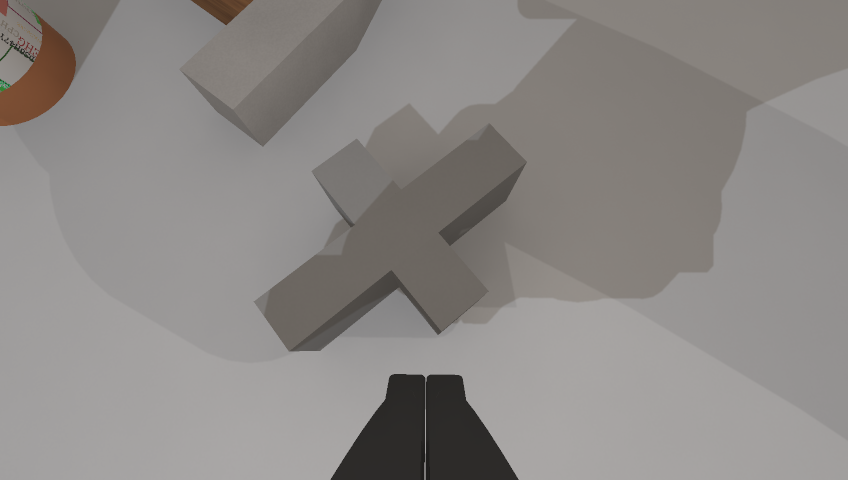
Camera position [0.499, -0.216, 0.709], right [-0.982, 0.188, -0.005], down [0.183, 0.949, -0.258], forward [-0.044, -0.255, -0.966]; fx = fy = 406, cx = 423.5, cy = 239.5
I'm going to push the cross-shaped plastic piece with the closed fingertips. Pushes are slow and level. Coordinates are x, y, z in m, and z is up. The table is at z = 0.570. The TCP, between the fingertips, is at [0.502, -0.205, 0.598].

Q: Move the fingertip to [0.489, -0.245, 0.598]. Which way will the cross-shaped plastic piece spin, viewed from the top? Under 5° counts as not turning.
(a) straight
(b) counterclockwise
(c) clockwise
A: b
